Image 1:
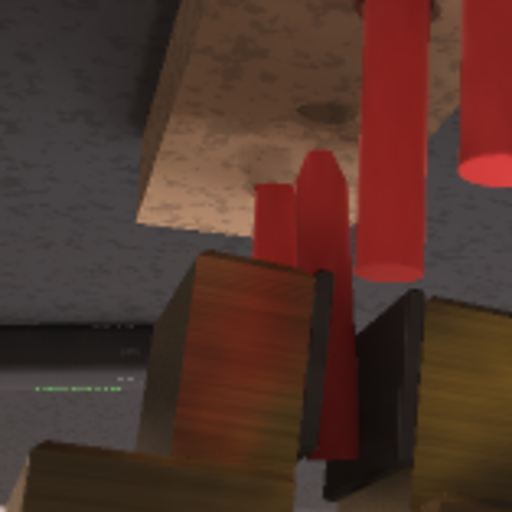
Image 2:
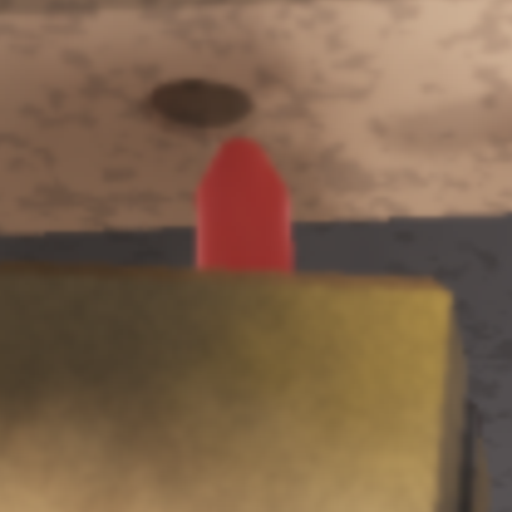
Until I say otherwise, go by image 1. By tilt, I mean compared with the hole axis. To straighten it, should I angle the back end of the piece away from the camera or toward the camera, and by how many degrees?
Toward the camera, 7 degrees
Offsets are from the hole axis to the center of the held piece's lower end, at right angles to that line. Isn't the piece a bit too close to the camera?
No
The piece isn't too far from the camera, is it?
Yes, it is.
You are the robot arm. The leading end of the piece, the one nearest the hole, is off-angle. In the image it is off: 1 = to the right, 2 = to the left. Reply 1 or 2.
2
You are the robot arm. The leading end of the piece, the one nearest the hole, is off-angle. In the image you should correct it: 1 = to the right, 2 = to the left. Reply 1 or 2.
1
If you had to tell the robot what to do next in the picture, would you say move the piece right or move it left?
I'd say move it right.
